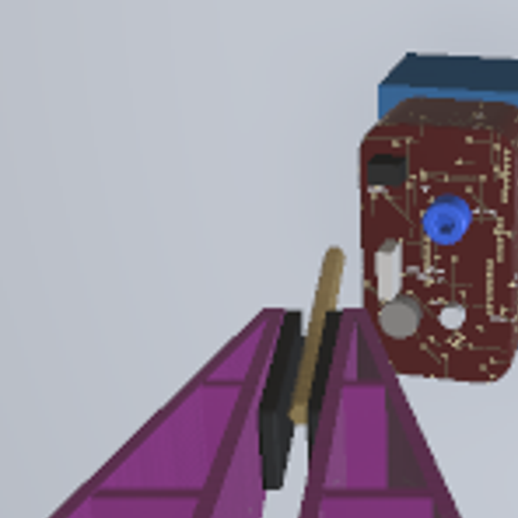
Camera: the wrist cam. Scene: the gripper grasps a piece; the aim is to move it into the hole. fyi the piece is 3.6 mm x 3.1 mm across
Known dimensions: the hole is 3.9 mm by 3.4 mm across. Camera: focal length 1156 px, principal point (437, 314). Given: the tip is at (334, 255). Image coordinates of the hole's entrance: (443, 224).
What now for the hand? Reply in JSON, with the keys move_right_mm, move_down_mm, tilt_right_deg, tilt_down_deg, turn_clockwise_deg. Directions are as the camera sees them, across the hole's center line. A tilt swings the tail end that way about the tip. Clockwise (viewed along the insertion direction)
{"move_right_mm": 11.4, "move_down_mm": 4.3, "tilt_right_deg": -14, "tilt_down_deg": 0, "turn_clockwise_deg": 0}
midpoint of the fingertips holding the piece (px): (316, 343)
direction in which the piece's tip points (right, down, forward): [0.00, -0.43, 0.90]
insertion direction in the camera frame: [0.24, -0.41, 0.88]
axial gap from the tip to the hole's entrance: 29.3 mm
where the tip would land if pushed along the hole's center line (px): (384, 197)
